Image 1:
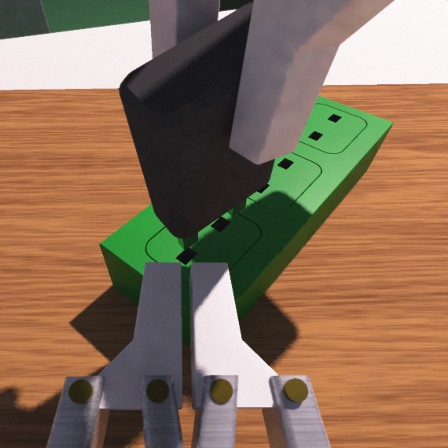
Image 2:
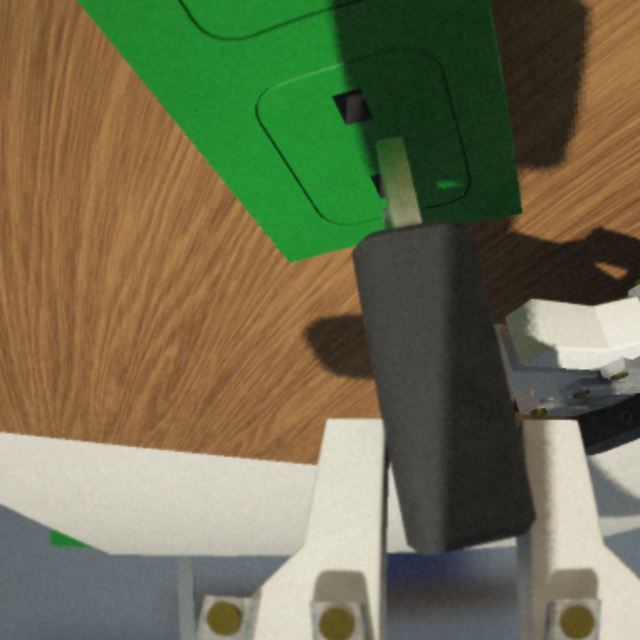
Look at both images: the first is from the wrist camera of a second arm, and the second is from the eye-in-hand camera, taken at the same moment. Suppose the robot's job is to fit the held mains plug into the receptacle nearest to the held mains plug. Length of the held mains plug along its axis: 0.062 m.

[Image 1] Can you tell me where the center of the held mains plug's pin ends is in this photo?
(212, 225)

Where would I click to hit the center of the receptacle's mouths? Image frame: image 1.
(204, 239)

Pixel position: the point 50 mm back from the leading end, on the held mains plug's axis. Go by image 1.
(212, 109)

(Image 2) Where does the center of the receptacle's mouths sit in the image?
(371, 148)

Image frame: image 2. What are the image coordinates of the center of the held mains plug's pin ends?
(391, 184)

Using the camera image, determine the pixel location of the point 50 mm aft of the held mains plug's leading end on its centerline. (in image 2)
(448, 459)

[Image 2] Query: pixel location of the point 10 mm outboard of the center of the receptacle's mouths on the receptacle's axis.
(371, 184)

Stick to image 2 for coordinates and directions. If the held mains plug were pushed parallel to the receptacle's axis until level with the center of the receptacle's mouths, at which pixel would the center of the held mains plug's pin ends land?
(389, 146)

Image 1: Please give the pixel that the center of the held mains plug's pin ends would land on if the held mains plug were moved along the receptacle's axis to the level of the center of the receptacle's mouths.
(210, 244)

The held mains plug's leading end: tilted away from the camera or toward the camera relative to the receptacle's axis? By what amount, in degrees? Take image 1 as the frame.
Away, 13°

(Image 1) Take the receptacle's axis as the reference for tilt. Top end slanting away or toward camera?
toward

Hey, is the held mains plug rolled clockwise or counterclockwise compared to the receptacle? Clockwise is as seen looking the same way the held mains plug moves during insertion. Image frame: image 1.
Clockwise

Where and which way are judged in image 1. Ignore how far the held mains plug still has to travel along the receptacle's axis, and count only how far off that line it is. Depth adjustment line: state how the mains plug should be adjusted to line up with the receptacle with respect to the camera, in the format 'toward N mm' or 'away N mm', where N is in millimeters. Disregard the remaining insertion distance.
away 2.4 mm

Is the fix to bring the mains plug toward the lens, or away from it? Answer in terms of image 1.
Away from the lens, 2.4 mm.

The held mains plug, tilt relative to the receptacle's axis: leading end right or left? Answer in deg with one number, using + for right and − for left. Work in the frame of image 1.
3

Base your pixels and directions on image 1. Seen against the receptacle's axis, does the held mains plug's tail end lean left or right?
Left

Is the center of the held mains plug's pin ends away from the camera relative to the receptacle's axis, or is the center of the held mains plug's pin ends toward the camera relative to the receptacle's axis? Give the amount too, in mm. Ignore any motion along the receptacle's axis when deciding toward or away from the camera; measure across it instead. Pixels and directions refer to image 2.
Toward, 0.4 mm

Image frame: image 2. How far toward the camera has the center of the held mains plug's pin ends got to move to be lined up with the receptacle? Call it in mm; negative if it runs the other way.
-0.4

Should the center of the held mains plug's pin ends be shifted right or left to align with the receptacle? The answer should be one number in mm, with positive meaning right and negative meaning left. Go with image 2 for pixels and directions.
-3.4
